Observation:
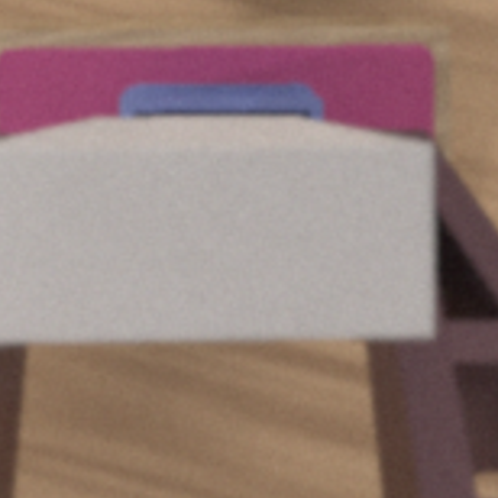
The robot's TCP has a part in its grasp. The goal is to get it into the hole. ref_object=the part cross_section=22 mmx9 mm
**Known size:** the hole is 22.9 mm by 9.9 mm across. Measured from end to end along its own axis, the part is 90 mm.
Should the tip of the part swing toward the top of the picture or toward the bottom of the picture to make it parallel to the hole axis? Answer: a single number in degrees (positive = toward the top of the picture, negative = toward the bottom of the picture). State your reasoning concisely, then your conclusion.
Tip at x=194, y=156
50 mm back along its center line: x=194, y=186
If it were straight, that would be at x=194, y=186
The difference has a component of 0.0 px toward the top of the picture
At about 13.14 px/mm, that's 0.0 / 13.14 = 0.0 mm
Its back end leans asin(0.0 / 50) = 0° that way
So: 0
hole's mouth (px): x=222, y=148
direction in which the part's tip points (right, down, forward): [-0.01, -0.05, 1.00]
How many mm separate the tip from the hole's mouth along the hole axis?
Can't tell exactly from nearly end-on: about 13 to 32 mm. A side view would settle it.
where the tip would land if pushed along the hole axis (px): x=194, y=148
